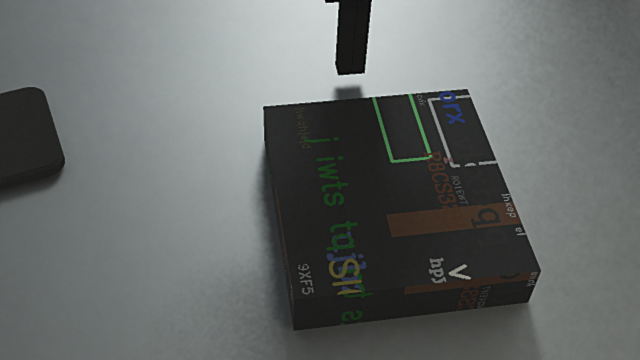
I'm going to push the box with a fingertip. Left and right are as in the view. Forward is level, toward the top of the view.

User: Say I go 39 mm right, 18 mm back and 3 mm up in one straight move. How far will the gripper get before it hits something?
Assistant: All the way
